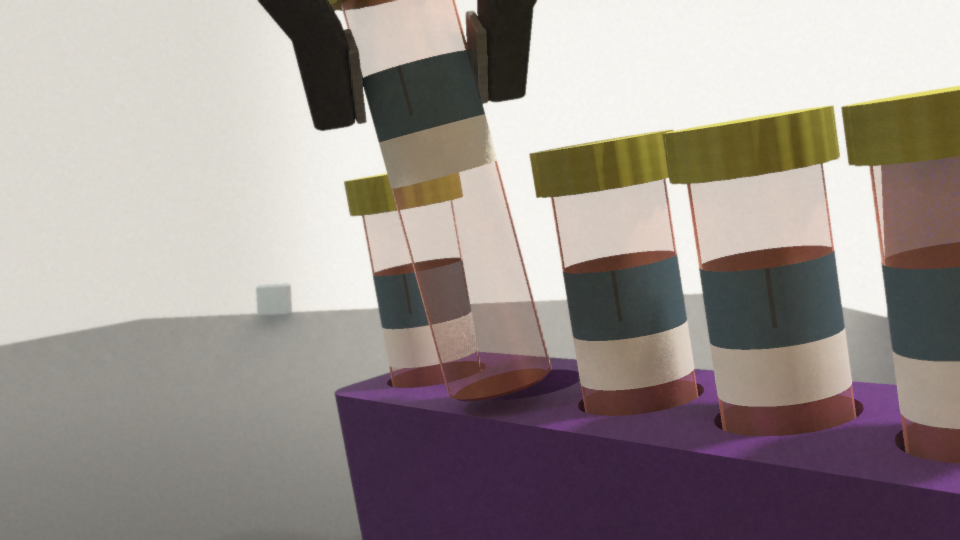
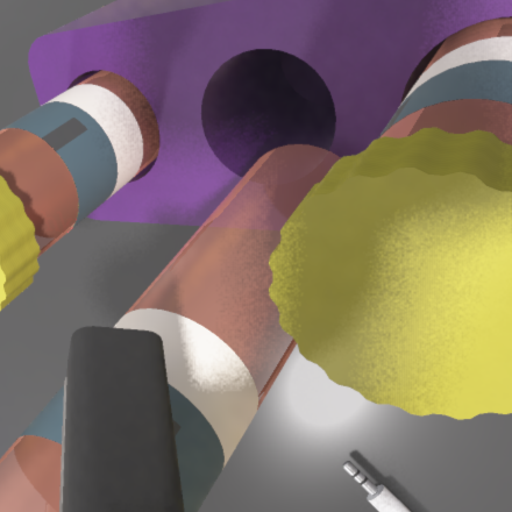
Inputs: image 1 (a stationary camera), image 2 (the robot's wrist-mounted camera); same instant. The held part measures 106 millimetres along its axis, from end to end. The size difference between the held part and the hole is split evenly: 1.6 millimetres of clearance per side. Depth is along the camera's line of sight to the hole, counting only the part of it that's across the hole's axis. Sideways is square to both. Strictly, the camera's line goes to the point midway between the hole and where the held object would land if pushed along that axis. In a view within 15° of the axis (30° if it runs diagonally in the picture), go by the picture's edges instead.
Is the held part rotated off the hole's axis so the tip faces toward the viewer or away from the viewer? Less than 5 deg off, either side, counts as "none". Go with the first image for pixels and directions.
none

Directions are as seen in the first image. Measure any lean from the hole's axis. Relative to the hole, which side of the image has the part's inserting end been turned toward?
Right

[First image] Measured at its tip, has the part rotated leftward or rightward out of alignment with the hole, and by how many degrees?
Rightward, 5°

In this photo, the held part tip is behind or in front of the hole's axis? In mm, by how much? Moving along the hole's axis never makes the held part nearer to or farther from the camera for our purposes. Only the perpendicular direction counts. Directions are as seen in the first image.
16.6 mm in front

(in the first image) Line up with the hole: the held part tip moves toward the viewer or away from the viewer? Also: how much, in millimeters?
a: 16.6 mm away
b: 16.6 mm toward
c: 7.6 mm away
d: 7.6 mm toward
a
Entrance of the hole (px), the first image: (526, 384)
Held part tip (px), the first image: (500, 384)
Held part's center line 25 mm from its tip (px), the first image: (474, 285)
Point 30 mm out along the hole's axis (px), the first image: (507, 270)
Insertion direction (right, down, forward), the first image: [0.17, 0.98, 0.11]
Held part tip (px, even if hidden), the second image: (306, 199)
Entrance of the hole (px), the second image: (264, 120)
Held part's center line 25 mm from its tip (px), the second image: (255, 270)
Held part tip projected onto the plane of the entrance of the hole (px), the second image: (314, 188)
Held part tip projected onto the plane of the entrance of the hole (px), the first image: (504, 403)
